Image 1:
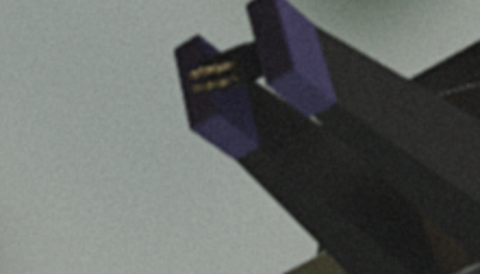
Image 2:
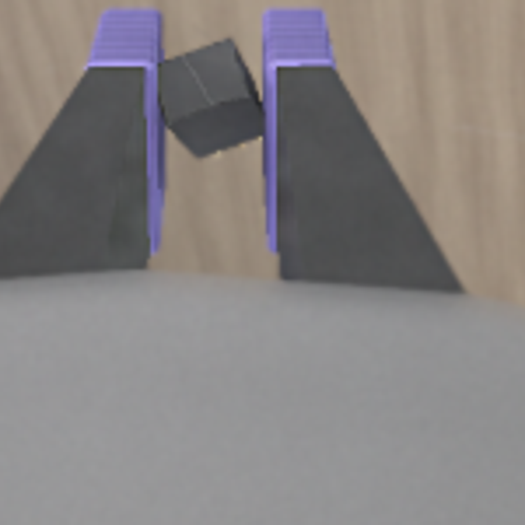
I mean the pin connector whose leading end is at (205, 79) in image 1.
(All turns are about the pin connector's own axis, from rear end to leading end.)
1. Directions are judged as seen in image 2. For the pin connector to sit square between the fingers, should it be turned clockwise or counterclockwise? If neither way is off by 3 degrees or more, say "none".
Clockwise
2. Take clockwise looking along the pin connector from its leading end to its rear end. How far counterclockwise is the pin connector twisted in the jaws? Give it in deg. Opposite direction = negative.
-18
